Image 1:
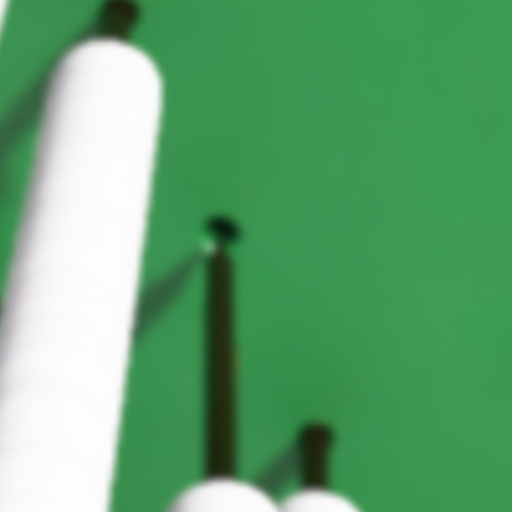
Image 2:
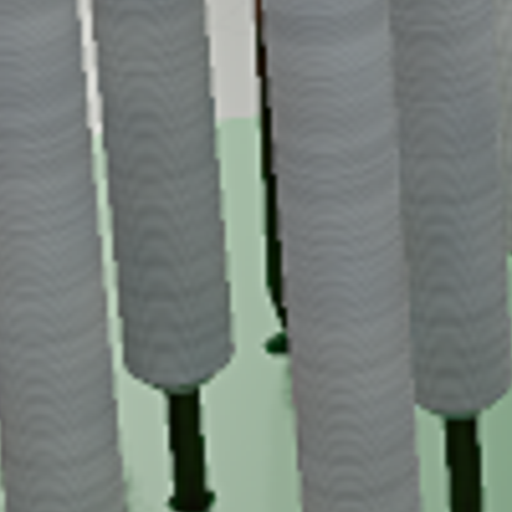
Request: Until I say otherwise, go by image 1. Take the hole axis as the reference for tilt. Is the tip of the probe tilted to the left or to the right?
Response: The tip is tilted to the left.

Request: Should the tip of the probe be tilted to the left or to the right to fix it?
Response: The tip should be tilted to the right.
